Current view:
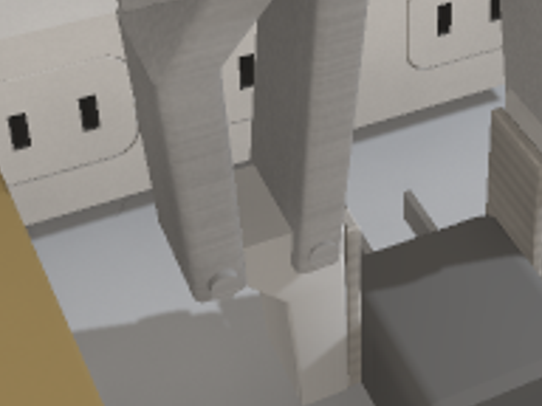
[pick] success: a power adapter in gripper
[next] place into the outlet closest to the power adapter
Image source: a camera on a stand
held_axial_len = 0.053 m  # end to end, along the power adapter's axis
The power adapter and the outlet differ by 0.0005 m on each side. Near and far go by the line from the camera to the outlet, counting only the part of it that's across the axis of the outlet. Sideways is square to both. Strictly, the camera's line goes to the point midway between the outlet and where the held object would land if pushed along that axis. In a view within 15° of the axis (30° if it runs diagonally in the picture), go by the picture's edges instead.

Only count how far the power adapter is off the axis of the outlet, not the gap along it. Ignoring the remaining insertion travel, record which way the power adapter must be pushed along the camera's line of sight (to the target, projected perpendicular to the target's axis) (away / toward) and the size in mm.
Toward, 12.4 mm
